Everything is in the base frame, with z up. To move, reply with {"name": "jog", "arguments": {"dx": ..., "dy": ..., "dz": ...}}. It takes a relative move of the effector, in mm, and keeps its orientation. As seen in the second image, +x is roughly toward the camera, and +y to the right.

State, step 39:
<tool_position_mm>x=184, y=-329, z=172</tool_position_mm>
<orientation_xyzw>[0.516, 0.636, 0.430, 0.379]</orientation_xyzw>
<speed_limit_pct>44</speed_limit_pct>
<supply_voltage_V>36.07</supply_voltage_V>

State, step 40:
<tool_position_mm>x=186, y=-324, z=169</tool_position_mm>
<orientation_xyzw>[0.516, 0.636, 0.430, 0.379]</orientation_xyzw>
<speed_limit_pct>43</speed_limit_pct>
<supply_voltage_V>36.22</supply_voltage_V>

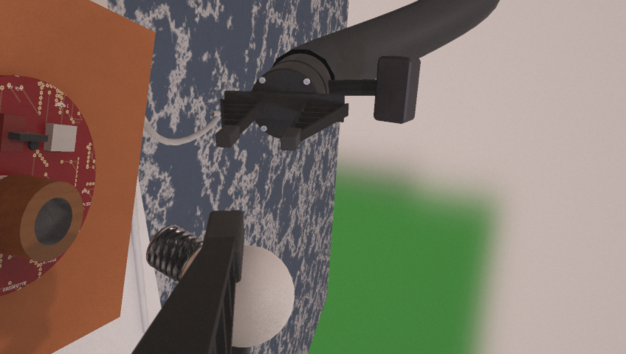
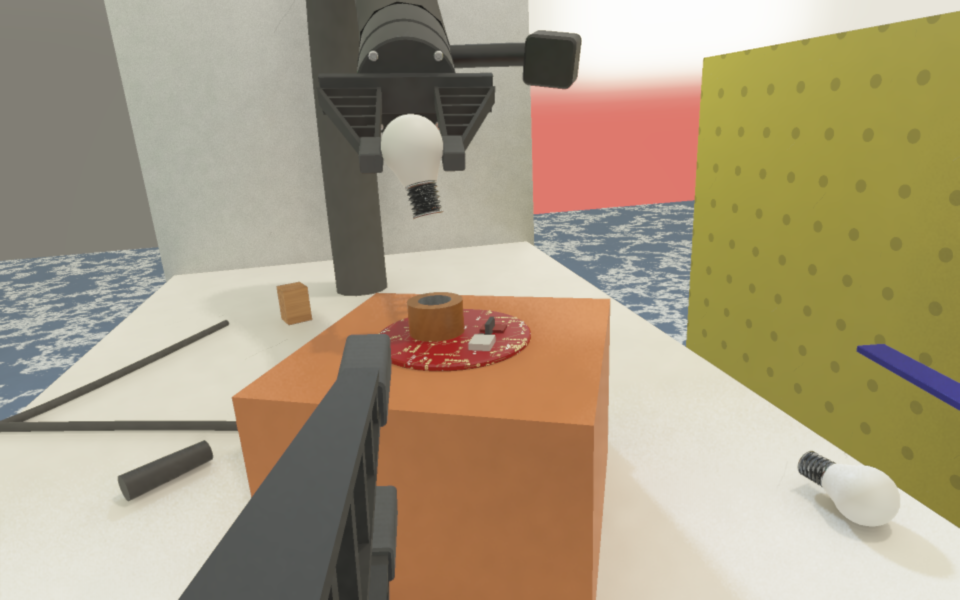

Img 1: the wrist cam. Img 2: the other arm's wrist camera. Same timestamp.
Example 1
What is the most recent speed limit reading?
43%

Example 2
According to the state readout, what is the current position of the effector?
x=186, y=-324, z=169

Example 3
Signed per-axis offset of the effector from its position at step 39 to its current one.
x=2, y=5, z=-3
